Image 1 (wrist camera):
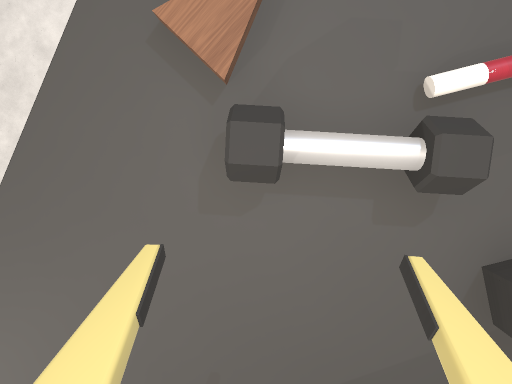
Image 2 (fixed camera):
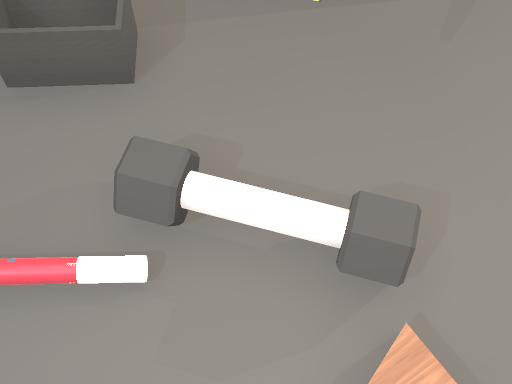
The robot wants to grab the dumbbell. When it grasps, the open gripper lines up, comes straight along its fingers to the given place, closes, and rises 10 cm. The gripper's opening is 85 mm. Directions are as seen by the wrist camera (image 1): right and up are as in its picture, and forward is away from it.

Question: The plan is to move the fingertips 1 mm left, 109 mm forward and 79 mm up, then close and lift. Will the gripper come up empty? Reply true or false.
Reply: true
